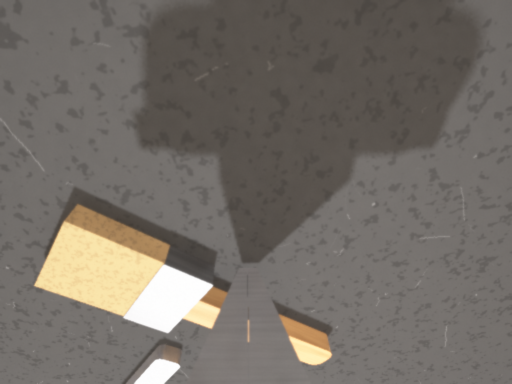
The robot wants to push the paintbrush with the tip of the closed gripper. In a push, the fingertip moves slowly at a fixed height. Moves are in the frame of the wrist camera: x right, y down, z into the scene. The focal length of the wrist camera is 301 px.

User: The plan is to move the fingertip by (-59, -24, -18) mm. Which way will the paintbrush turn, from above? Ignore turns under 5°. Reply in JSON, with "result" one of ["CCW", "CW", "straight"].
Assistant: {"result": "straight"}

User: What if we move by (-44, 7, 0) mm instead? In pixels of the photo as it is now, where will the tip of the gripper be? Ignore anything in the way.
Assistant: (160, 288)

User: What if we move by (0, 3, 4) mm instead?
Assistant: (248, 276)
